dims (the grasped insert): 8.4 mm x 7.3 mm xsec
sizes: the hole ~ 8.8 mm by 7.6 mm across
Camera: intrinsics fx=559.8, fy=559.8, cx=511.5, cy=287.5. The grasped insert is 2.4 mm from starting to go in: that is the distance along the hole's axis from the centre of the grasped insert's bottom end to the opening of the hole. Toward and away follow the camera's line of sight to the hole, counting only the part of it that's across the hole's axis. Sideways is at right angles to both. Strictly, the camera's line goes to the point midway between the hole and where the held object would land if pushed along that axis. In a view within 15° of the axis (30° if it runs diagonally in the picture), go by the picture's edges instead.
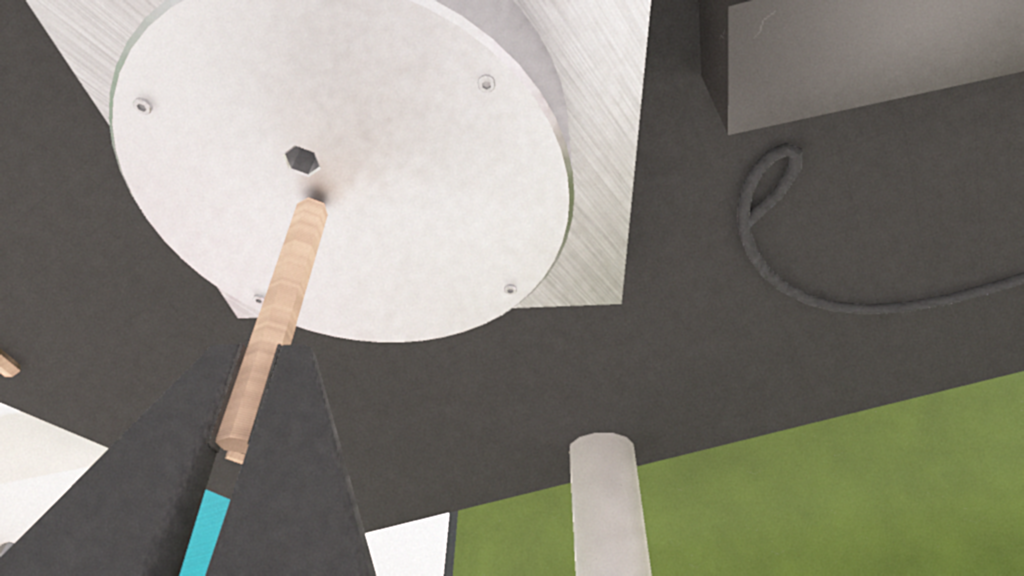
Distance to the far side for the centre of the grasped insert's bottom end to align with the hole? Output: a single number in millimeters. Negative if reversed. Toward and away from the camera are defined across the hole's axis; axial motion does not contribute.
-11.6

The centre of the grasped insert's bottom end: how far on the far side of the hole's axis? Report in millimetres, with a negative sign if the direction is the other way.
11.6

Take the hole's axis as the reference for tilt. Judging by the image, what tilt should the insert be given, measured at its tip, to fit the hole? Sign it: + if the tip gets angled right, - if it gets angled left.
4°

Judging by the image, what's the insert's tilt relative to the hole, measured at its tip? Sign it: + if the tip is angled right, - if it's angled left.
-4°

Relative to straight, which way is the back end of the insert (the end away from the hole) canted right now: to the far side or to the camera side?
Far side

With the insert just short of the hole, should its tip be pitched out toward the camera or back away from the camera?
Back away from the camera
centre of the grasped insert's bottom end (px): (312,209)
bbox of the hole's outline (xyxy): [285, 147, 318, 174]
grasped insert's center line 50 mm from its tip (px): (261,371)
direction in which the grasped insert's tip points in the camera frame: [0.00, -0.79, 0.62]
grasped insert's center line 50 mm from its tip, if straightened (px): (250,359)
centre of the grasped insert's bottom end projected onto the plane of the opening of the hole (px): (314,203)
